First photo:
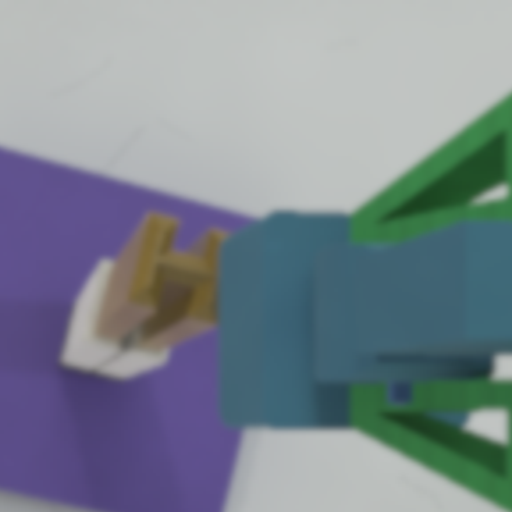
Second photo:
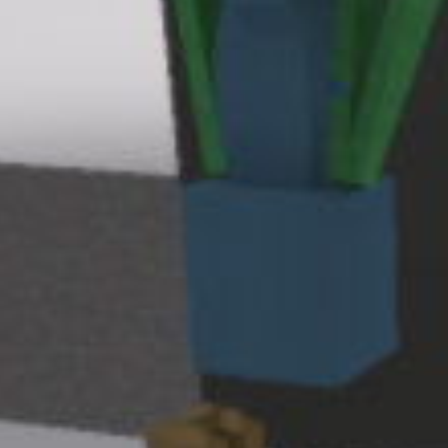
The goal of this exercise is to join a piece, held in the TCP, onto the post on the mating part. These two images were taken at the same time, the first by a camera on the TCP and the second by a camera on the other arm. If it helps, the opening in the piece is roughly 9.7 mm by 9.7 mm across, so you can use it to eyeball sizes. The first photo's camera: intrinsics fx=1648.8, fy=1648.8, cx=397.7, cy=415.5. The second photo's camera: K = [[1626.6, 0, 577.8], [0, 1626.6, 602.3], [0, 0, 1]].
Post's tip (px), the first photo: (186, 266)
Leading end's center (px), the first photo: (312, 332)
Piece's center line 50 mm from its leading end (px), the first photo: (494, 296)
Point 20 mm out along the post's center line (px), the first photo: (212, 244)
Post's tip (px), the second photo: (201, 414)
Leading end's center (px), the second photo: (296, 360)
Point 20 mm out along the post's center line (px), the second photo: (182, 231)
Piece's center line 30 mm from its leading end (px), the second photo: (284, 83)
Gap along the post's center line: 0.31 cm
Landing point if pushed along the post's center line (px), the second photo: (298, 386)
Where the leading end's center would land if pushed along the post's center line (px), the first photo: (306, 334)
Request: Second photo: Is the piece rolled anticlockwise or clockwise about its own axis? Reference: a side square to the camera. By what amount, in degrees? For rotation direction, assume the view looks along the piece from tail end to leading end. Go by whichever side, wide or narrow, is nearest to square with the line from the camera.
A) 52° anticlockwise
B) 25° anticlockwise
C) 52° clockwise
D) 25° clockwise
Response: D
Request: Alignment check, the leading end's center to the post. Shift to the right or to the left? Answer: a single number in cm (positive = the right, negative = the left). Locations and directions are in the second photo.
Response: -1.09
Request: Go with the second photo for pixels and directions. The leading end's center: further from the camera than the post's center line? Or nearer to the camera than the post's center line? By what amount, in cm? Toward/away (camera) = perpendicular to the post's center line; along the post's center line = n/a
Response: Further, 0.75 cm
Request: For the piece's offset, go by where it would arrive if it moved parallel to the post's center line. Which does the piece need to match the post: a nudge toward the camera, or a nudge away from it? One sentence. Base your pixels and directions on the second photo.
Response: It needs a nudge toward the camera.
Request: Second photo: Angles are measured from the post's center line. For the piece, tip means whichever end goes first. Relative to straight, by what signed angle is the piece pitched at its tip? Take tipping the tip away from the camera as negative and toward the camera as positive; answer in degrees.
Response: +3°
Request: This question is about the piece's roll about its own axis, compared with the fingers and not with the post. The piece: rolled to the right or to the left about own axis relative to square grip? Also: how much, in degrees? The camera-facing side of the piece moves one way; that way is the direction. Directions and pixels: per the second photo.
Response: 0°
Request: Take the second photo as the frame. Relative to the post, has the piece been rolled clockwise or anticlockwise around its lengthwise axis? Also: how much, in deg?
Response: Anticlockwise, 14°
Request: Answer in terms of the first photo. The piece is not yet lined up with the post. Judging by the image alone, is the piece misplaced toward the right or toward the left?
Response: Toward the right
